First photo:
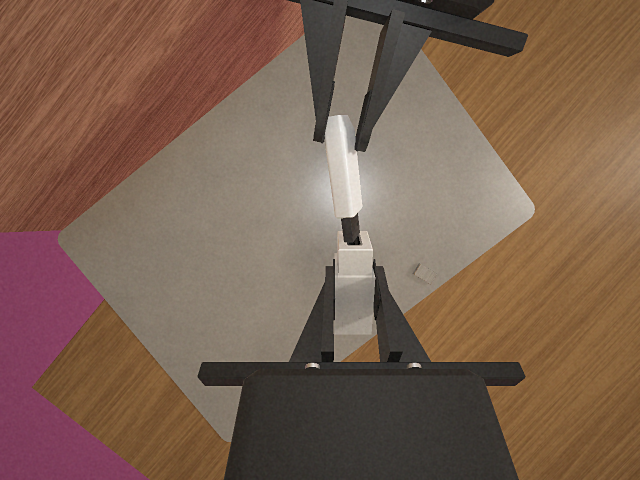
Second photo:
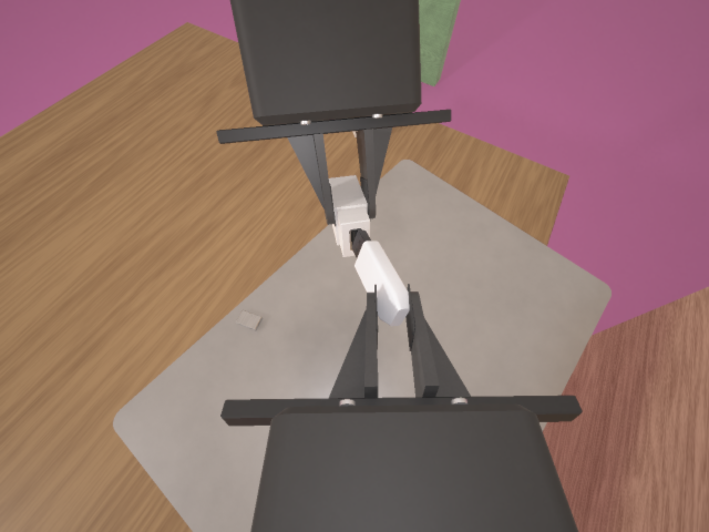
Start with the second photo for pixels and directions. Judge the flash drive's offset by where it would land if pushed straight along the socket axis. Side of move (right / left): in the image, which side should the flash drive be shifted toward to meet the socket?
Left

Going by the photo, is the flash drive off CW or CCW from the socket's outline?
It's off 20° CW.

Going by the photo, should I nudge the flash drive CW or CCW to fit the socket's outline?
Nudge it 20° CCW.

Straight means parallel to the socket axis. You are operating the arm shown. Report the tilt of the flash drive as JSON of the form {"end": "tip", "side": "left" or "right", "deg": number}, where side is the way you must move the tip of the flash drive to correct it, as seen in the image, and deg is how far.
{"end": "tip", "side": "right", "deg": 7}

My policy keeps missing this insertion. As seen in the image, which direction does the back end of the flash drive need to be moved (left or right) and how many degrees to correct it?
Left, 7 degrees

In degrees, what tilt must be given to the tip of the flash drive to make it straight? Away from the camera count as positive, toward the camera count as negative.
+4°

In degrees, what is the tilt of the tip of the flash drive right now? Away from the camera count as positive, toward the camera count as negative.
-4°

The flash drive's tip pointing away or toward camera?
toward

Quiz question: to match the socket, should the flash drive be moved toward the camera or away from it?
Away from it

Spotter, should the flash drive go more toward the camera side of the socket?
No

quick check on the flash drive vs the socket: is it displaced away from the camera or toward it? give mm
toward the camera, 1.3 mm

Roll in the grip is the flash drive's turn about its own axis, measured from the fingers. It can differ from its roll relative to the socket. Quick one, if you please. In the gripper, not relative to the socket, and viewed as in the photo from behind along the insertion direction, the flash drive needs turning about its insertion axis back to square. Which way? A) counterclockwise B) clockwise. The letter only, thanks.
A

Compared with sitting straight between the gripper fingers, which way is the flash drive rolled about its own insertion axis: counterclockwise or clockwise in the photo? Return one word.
clockwise

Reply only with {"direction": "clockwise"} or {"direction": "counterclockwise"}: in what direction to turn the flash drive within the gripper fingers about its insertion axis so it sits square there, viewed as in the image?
{"direction": "counterclockwise"}
